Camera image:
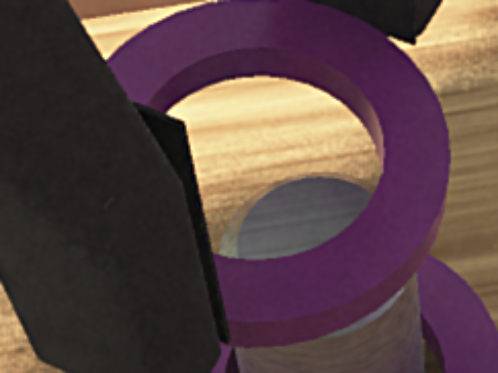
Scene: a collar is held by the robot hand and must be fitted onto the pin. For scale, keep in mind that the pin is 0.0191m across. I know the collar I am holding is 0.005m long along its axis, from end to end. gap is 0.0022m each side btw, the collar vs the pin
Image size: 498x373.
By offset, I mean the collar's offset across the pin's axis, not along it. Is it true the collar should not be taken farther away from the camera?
Yes
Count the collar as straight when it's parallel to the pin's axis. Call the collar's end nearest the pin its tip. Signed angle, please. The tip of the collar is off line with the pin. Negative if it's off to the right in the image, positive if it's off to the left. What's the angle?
5°
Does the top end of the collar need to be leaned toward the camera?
No
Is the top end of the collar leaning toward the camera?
Yes
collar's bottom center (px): (258, 177)
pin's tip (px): (314, 241)
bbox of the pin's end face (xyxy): [236, 176, 393, 309]
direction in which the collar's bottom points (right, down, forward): [-0.08, 0.66, 0.75]
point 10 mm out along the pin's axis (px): (306, 180)
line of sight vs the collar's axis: 32 degrees
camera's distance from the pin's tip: 19.6 cm
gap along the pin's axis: 5.7 mm
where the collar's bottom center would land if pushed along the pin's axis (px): (264, 212)
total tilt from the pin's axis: 7 degrees
